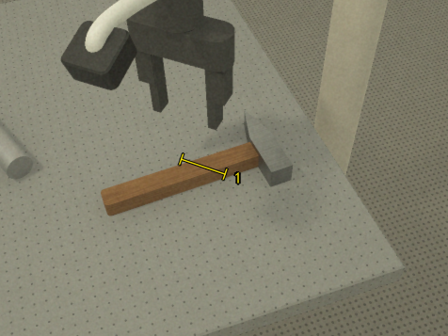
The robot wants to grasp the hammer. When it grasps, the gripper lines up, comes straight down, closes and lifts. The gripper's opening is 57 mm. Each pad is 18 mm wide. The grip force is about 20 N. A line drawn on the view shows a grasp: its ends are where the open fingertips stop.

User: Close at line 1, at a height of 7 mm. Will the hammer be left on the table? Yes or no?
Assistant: Yes
